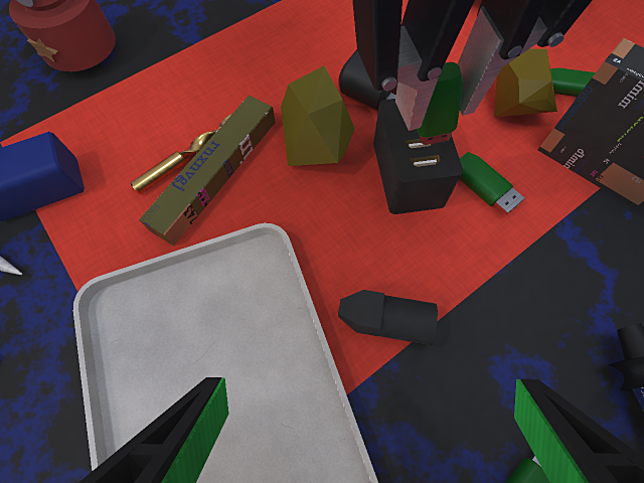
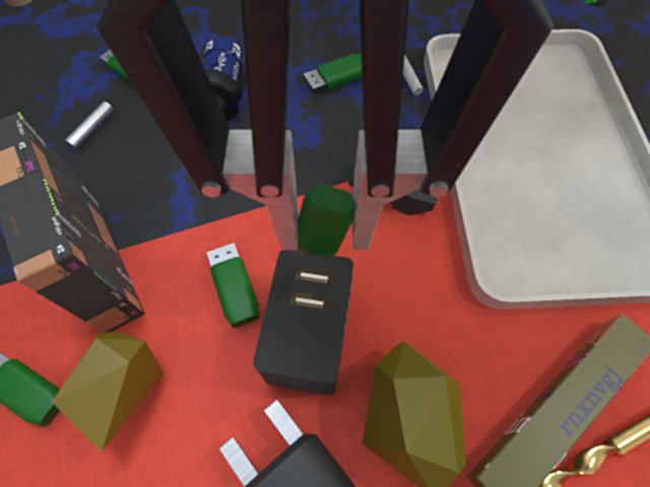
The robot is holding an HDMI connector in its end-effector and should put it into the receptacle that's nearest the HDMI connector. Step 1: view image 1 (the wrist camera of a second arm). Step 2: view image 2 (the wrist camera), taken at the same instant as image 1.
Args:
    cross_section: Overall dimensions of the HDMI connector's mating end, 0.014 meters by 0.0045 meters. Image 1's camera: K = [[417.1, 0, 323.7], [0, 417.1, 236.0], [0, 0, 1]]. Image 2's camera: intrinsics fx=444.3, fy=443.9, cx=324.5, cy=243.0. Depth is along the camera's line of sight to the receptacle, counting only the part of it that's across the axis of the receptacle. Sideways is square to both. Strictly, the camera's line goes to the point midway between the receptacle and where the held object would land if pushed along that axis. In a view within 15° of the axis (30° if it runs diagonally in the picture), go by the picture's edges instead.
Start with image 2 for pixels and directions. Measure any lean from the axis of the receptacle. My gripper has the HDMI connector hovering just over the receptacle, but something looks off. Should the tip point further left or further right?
Further right.
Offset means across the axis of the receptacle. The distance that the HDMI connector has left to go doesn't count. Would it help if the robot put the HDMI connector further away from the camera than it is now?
No
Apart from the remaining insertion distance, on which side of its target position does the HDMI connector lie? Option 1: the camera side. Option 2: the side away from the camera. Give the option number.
2
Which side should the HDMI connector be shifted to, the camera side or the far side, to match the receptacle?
The camera side, 2 mm.
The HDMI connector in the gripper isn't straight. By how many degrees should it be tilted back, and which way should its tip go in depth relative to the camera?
3°, tip toward the camera
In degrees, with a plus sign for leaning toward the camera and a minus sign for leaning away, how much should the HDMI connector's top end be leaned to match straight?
-3°
